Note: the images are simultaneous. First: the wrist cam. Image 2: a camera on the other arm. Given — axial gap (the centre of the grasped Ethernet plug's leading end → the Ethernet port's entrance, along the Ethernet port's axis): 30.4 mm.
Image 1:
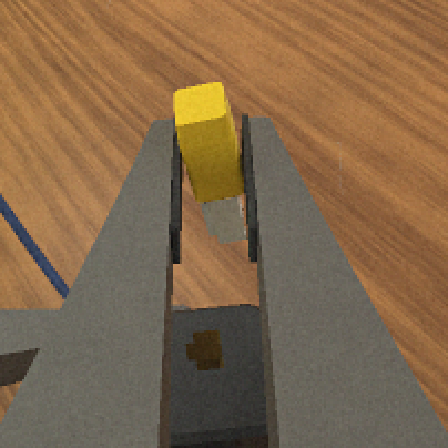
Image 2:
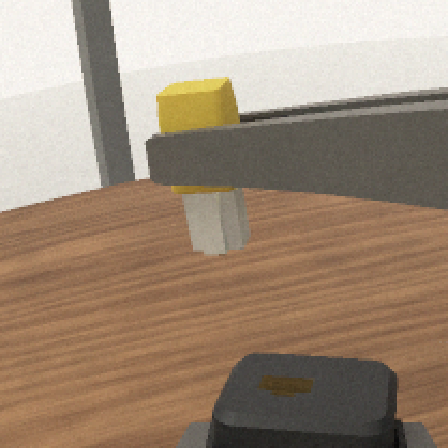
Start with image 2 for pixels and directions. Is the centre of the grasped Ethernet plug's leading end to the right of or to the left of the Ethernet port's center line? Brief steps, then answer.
Tip at (222, 244), Ethernet port at (286, 383)
Gap along the axis ≈ 30.4 mm
Pushed straight in, it lands at (226, 364)
Its miss has a component of 58.6 px to the left
Scale that way ≈ 4.26 px/mm
Offset = 58.6 / 4.26 = 13.8 mm
Answer: Left

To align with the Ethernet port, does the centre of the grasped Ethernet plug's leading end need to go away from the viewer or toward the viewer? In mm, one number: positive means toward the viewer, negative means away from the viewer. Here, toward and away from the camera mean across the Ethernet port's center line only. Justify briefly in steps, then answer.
Image 2: tip at (222, 244), Ethernet port at (286, 383)
Image 1: tip at (231, 225), Ethernet port at (208, 349)
Let g be the gap along the axis, d the offset away from image 2's camera, and s the offset to the right in image 2
s ≈ -13.7 mm
In image 2 it looks 31.6 mm out along the axis: 0.88 g + 0.47 d + 0.02 s = 31.6
In image 1 it looks 6.4 mm across the axis (right is positive): 0.96 d + 0.29 s = 6.4
Solving: g = 30.4 mm, d = 10.8 mm
Answer: +10.8

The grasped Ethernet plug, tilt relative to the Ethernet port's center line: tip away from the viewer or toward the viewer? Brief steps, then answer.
If it were straight, the grasped Ethernet plug would be seen about 73° from end-on
It's seen about 65° from end-on
Its back end leans 73 - 65 = 8° toward the viewer, so its tip points away from the viewer
Answer: Away

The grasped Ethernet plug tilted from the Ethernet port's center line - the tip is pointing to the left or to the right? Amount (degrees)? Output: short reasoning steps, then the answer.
Tip at (222, 244)
30 mm back along its center line: (199, 118)
If it were straight, that would be at (218, 111)
The difference has a component of 18.6 px to the left
At about 4.78 px/mm, that's 18.6 / 4.78 = 3.9 mm
Its back end leans asin(3.9 / 30) = 7° that way, so its tip points to the right
Answer: Right, 7 degrees

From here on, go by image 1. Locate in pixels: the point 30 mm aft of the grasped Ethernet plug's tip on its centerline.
(206, 128)

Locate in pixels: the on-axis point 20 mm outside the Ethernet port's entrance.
(207, 306)

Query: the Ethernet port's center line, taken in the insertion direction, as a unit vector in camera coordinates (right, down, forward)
[0.02, 0.74, 0.67]

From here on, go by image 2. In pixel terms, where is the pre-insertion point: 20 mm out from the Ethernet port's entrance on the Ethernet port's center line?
(285, 302)

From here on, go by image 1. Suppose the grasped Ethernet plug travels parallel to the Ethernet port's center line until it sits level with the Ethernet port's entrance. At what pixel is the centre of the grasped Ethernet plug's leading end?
(230, 298)

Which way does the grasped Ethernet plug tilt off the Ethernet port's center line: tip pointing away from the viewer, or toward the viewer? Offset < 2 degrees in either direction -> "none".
Toward

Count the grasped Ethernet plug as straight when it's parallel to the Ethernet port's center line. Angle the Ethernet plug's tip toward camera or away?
away
